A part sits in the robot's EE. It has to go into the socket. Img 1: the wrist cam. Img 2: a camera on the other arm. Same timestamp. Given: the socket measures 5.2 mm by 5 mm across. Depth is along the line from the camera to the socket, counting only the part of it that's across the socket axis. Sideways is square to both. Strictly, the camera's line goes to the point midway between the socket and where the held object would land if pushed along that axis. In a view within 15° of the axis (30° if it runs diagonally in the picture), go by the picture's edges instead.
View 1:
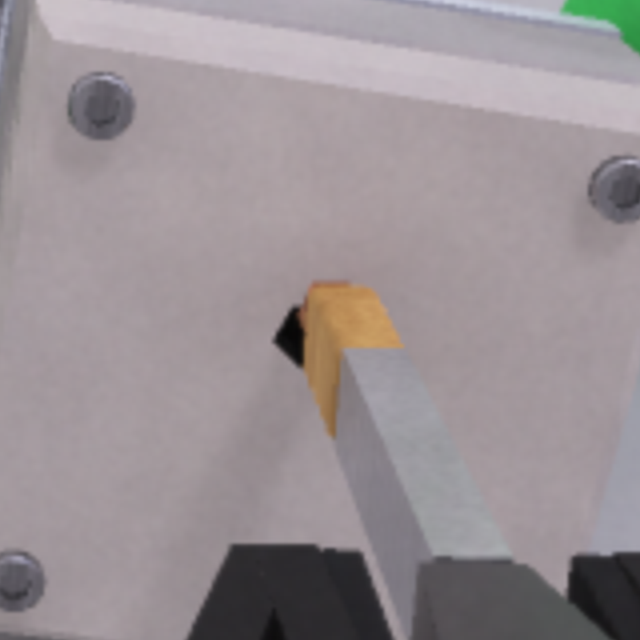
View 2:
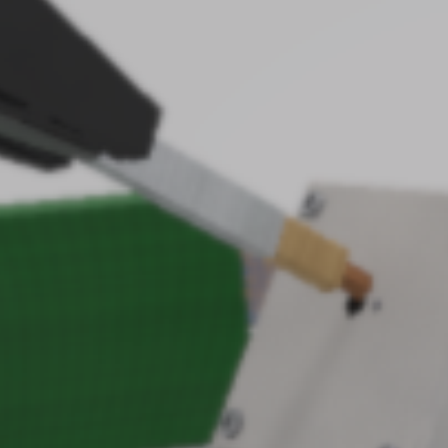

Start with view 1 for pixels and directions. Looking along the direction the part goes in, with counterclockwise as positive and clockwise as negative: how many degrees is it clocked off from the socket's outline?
7.8°

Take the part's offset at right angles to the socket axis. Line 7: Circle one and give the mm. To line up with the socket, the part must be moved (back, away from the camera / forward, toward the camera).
Back, away from the camera, 1.7 mm

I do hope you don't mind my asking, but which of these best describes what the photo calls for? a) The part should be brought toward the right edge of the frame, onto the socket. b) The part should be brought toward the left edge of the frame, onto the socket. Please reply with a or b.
b

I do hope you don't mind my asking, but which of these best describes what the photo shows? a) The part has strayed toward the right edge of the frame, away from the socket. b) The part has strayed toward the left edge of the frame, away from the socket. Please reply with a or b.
a

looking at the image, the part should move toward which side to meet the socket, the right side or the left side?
the left side
